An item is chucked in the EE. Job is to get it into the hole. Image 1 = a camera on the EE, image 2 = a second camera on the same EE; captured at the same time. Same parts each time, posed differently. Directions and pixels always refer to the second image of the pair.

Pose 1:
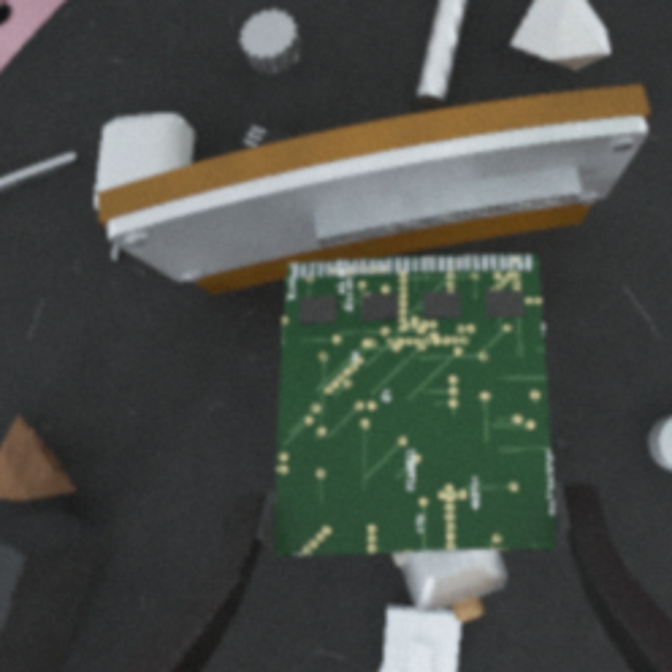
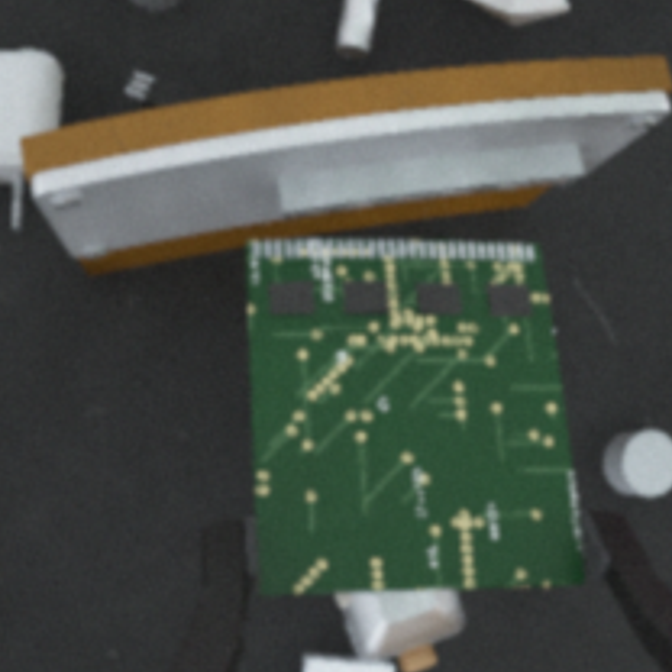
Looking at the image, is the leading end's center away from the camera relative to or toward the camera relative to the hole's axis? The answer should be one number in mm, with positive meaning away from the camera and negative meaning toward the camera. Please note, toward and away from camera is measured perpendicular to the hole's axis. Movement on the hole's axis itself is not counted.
-5
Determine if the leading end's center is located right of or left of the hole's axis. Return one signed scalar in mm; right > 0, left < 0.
-10
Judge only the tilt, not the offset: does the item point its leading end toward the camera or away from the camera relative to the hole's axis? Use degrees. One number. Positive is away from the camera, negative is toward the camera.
20
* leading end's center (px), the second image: (396, 241)
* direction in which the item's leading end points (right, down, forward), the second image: [-0.04, -0.98, 0.21]

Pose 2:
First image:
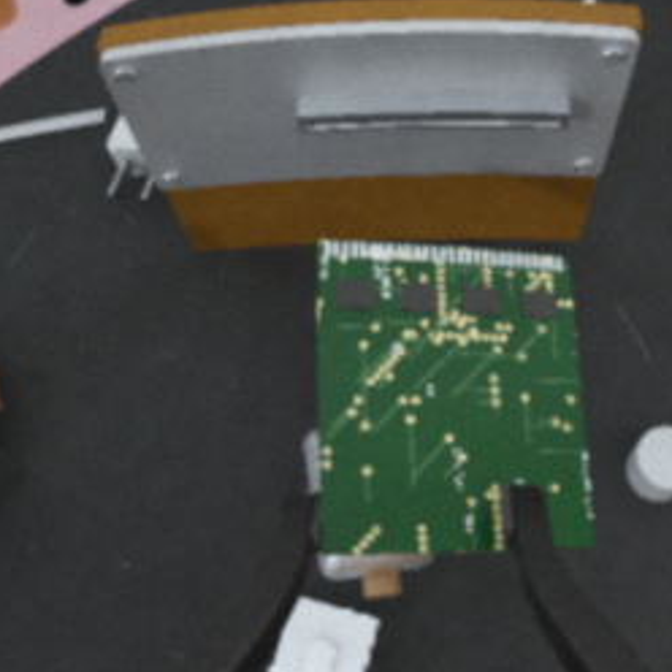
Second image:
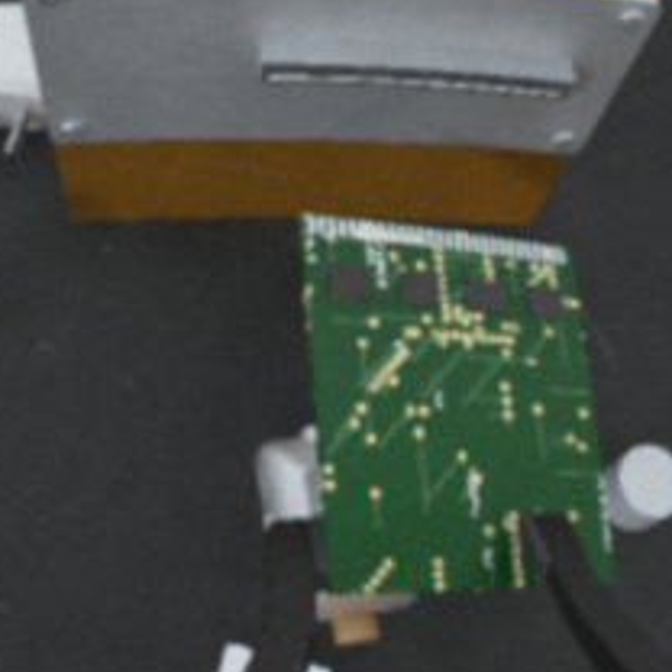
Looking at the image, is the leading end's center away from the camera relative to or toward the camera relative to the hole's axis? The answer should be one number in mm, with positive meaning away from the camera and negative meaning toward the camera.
11
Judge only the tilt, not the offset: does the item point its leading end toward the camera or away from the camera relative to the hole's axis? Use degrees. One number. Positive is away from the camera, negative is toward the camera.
-5
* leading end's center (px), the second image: (441, 231)
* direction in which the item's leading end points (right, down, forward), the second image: [-0.06, -0.99, 0.12]

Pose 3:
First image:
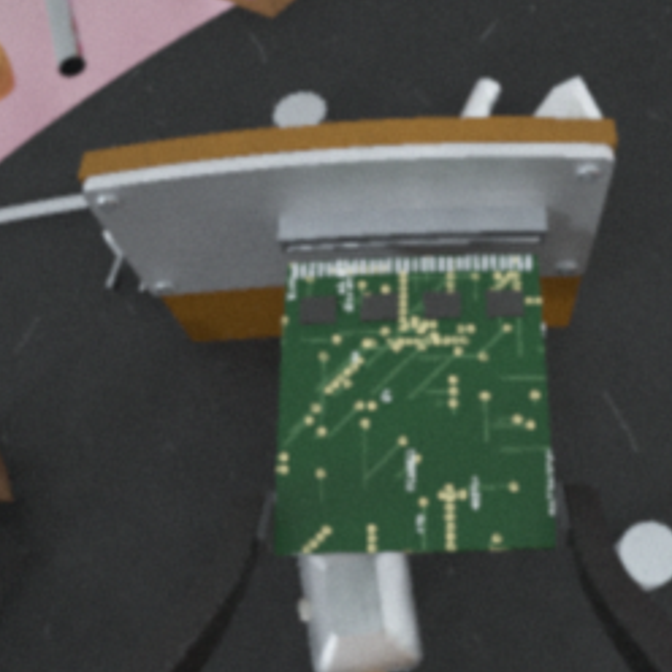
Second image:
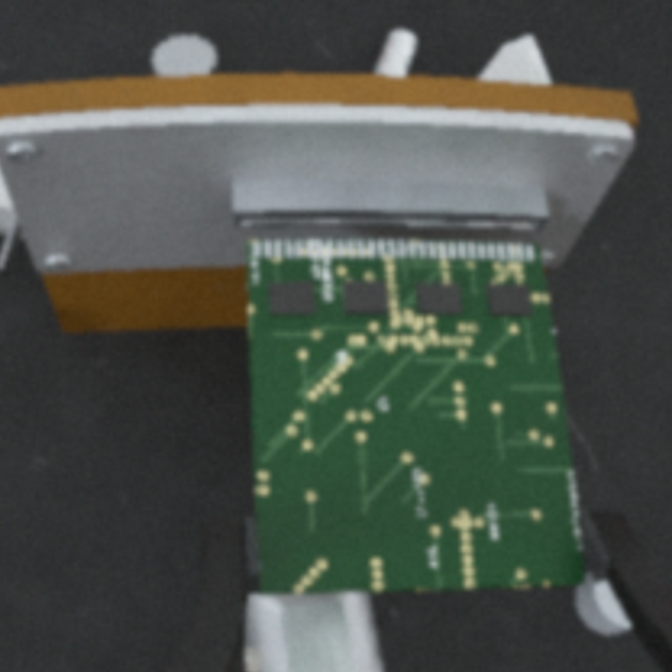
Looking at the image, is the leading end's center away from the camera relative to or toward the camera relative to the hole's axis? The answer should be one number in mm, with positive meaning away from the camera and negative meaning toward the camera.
0
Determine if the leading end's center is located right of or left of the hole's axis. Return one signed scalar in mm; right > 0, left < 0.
0
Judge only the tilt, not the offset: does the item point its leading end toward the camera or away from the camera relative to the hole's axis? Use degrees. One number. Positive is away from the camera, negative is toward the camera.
0
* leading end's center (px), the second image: (396, 241)
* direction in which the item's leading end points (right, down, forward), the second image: [-0.04, -0.98, 0.21]

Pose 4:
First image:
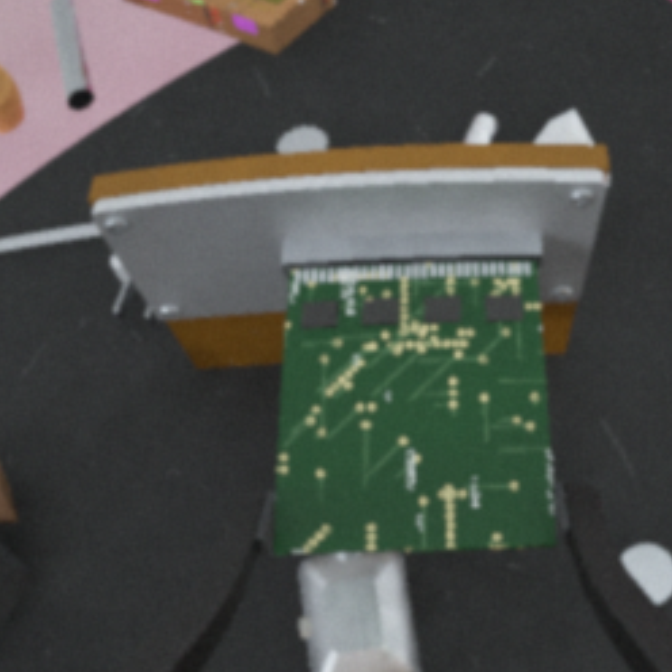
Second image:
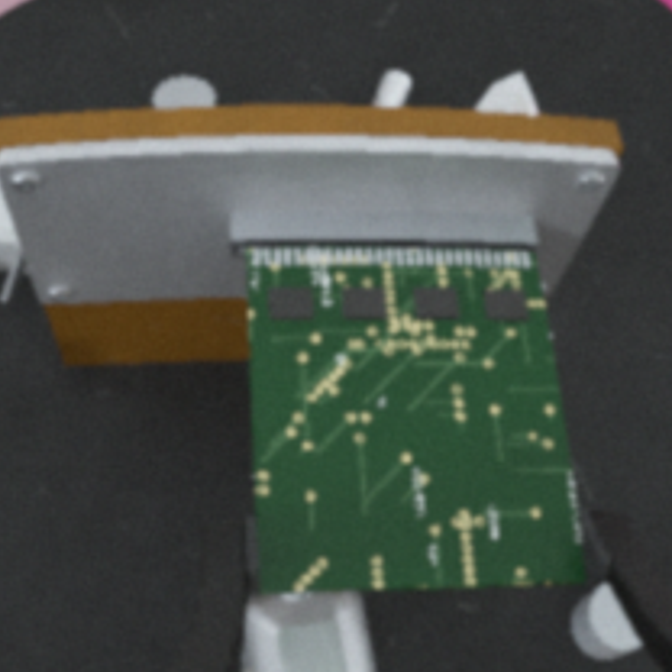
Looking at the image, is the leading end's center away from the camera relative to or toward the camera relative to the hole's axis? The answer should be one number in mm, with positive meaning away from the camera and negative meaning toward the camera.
-4
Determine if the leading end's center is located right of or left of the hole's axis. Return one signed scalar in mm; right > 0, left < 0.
1
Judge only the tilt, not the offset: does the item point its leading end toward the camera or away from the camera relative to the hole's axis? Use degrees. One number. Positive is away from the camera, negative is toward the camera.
0
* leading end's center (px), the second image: (393, 249)
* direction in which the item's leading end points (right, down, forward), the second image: [-0.04, -0.96, 0.26]

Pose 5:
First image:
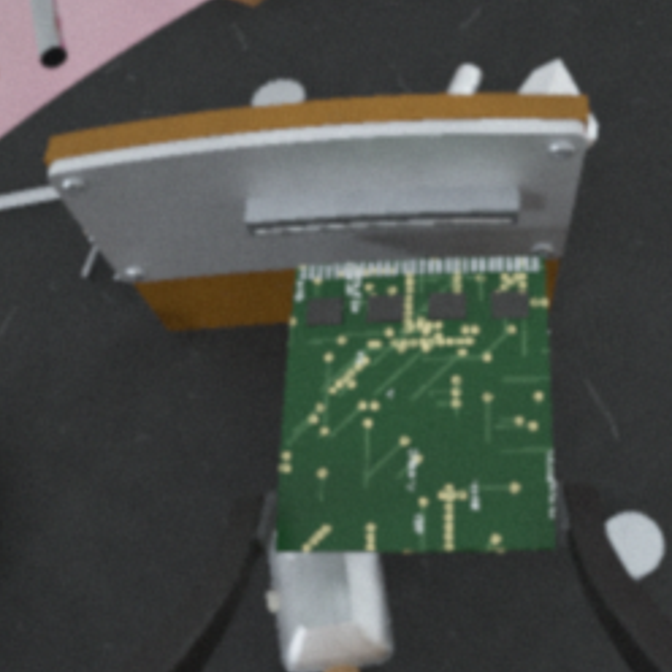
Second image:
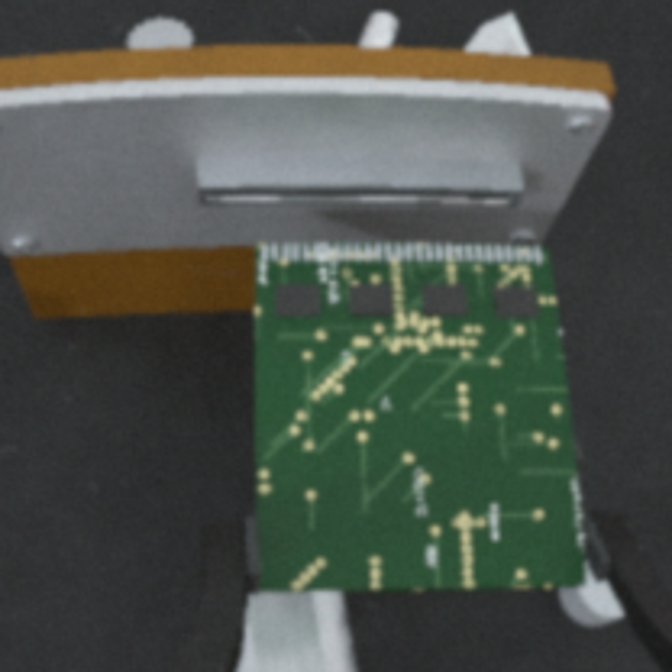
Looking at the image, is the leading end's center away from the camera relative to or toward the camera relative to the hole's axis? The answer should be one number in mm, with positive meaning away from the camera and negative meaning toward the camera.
9
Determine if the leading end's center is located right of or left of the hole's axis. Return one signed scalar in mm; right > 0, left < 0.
7
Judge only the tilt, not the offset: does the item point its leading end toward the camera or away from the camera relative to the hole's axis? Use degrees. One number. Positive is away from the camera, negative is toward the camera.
1
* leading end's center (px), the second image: (403, 244)
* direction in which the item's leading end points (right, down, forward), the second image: [-0.01, -0.97, 0.23]

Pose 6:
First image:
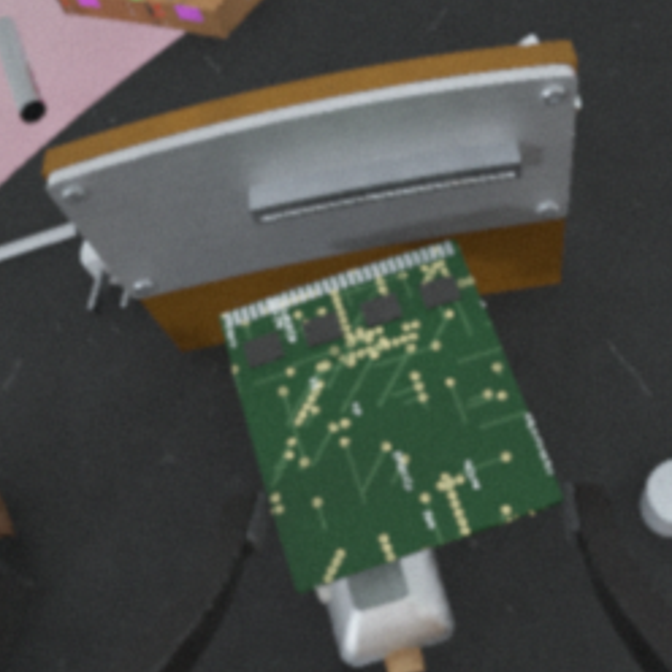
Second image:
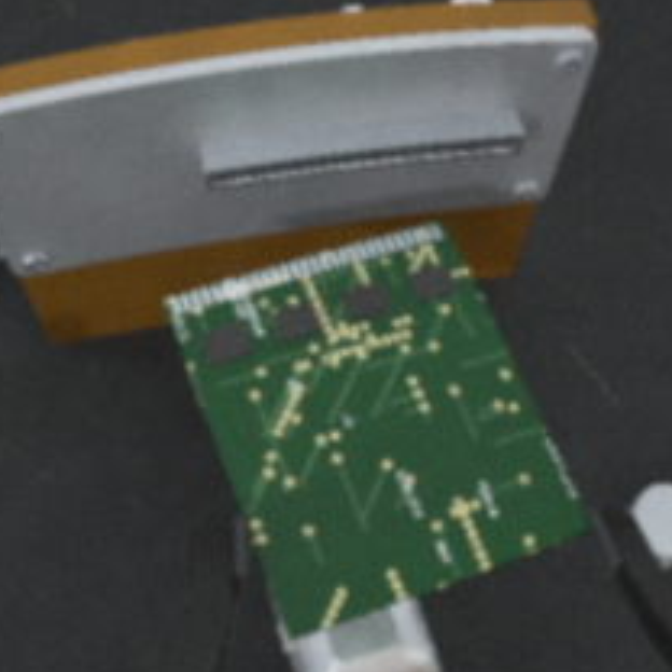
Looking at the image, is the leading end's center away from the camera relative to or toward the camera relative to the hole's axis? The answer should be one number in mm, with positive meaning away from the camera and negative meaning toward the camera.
9
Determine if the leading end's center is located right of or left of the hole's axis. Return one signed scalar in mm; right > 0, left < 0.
-16
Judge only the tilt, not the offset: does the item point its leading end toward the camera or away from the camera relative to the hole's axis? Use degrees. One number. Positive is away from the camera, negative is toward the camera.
-4
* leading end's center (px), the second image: (306, 258)
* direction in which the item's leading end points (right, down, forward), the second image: [-0.34, -0.91, 0.22]
